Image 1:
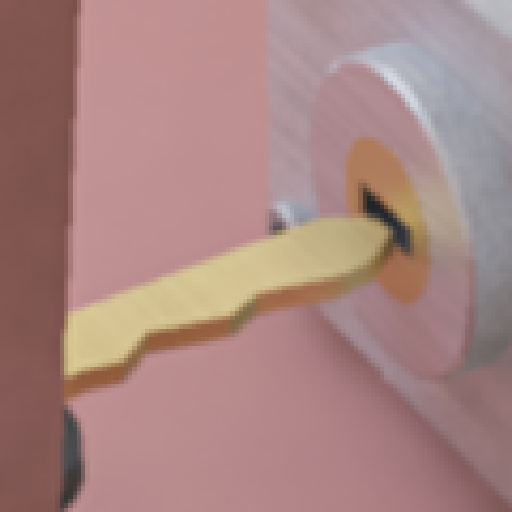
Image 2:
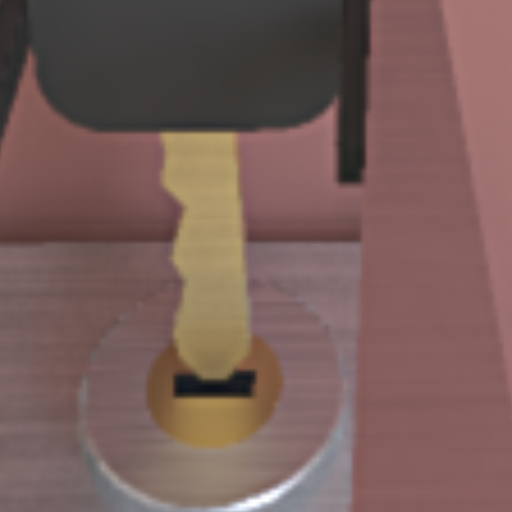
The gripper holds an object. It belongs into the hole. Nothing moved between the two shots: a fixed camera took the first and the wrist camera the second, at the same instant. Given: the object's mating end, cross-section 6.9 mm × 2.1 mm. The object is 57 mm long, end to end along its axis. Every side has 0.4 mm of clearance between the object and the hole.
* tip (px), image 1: [384, 237]
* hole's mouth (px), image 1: [386, 220]
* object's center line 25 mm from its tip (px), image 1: [87, 352]
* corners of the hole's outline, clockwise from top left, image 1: [362, 180], [412, 228], [411, 260], [362, 212]
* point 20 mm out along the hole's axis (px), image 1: [142, 291]
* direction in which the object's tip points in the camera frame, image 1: [0.85, -0.33, 0.41]
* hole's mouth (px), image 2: [214, 384]
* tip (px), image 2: [214, 369]
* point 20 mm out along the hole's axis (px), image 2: [215, 229]
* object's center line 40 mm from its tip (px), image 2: [190, 28]
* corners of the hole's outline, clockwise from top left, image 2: [175, 372], [255, 371], [254, 397], [172, 398]
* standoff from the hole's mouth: 0 mm
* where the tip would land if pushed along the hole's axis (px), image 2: [214, 371]
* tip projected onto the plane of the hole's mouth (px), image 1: [387, 236]

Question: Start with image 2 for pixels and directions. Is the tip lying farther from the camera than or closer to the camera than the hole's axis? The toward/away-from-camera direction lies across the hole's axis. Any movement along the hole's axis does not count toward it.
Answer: farther

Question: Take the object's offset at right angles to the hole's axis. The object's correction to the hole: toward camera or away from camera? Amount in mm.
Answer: Toward camera, 1 mm.

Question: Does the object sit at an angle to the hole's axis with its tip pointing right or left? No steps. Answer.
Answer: right

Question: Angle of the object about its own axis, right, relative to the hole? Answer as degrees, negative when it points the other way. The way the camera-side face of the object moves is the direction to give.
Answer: -3

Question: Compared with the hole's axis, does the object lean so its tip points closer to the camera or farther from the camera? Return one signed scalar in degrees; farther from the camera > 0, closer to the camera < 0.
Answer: -3

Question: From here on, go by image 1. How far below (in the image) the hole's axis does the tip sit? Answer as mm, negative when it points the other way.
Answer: 1
